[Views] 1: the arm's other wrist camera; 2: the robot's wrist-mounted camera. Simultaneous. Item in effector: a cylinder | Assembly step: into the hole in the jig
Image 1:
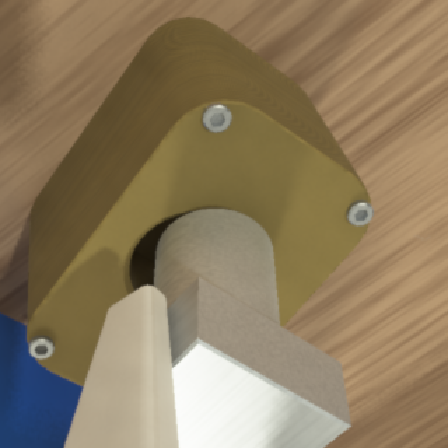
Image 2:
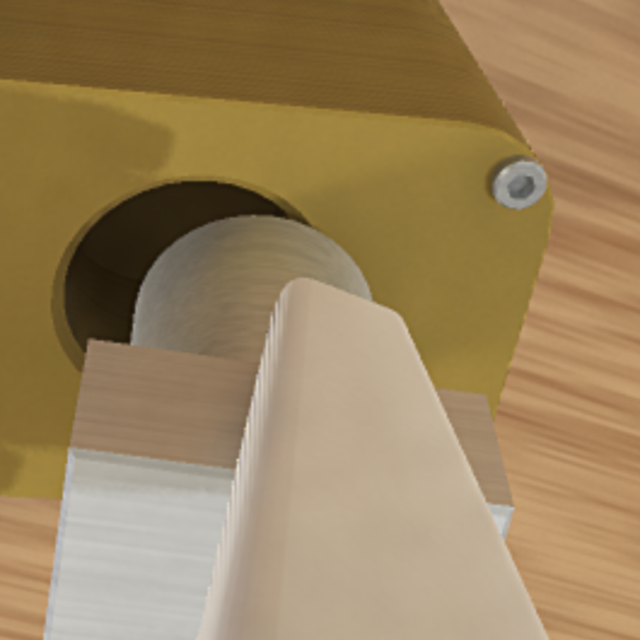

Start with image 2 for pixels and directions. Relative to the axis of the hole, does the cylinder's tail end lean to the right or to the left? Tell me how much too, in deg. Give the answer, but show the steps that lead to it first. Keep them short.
Tip at (254, 324)
10 mm back along its center line: (255, 375)
If it were straight, that would be at (270, 383)
The difference has a component of 13.2 px to the left
At about 10.6 px/mm, that's 13.2 / 10.6 = 1.2 mm
Its tail end leans asin(1.2 / 10) = 7° that way, so its tip points to the right
So: left, 7°
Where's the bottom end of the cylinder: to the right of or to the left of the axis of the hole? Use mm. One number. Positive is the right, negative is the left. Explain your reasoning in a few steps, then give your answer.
Tip at (254, 324), hole at (193, 298)
Gap along the axis ≈ 2.2 mm
Pushed straight in, it lands at (251, 311)
Its miss has a component of 53.9 px to the right
Scale that way ≈ 9.98 px/mm
Offset = 53.9 / 9.98 = 5.4 mm
So: +5.4
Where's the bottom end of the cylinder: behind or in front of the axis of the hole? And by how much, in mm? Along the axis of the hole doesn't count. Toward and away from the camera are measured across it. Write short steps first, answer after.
Image 2: tip at (254, 324), hole at (193, 298)
Image 1: tip at (214, 257), hole at (191, 271)
Let g be the gap along the axis, d the offset away from image 2's camera, and s the offset to the right in image 2
s ≈ 5.4 mm
In image 2 it looks 3.8 mm out along the axis: 0.56 g + 0.83 d - 0.03 s = 3.8
In image 1 it looks 5.4 mm across the axis (right is positive): 0.88 d + 0.47 s = 5.4
Solving: g = 2.3 mm, d = 3.3 mm
So: behind, 3.3 mm
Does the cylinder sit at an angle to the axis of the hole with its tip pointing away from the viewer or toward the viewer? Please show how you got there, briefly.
If it were straight, the cylinder would be seen about 35° from end-on
It's seen about 29° from end-on
Its tail end leans 35 - 29 = 6° toward the viewer, so its tip points away from the viewer
So: away
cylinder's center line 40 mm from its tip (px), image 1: (215, 398)
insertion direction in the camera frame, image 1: [-0.15, -0.57, 0.81]
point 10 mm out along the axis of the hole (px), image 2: (205, 356)
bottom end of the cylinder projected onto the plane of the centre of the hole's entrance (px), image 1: (213, 251)
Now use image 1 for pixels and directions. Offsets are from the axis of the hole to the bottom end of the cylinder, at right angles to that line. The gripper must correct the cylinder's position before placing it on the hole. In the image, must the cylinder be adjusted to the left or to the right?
To the left
